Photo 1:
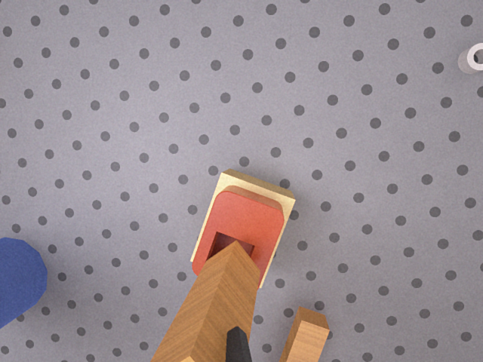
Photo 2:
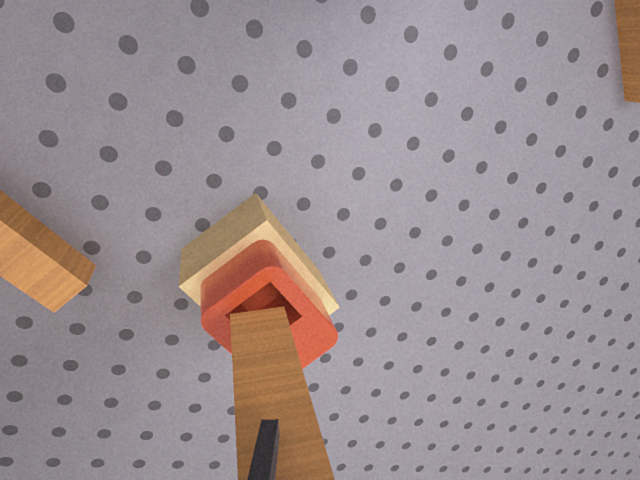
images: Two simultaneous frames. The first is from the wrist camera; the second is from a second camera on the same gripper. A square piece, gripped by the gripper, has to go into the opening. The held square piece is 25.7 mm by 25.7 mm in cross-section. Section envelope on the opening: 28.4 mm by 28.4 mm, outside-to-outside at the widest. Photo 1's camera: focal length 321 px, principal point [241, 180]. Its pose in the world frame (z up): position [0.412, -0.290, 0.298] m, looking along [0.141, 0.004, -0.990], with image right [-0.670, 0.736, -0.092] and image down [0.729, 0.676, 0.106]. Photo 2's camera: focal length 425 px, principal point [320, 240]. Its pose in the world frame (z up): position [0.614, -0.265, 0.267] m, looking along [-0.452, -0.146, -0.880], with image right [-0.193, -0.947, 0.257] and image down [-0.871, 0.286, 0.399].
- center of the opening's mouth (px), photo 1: [228, 256]
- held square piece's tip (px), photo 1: [233, 265]
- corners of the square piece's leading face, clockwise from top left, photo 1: [206, 261], [236, 240], [260, 270], [229, 290]
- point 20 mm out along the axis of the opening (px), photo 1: [224, 267]
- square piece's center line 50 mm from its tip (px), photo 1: [217, 309]
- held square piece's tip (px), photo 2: [259, 333]
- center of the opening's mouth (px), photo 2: [264, 315]
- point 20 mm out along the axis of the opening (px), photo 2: [270, 339]
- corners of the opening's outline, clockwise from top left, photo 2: [224, 315], [270, 281], [302, 316], [259, 348]
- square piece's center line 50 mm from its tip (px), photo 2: [271, 403]
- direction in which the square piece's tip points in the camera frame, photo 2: [-0.22, -0.33, 0.92]
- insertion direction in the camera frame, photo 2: [-0.26, -0.40, 0.88]
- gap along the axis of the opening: 11 mm
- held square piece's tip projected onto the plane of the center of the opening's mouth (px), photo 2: [256, 320]
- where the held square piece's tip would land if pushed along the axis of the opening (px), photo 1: [234, 260]
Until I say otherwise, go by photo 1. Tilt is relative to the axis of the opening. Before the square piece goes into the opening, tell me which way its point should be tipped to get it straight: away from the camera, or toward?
Away
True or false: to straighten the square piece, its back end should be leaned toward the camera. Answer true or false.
true
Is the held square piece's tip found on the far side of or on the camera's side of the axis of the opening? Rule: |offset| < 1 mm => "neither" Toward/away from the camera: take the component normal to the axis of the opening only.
neither
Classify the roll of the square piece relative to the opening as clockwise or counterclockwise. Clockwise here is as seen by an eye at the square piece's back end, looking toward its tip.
clockwise
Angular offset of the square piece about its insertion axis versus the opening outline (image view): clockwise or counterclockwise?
clockwise
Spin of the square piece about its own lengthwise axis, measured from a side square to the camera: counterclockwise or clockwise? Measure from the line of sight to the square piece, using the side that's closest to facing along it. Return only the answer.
clockwise
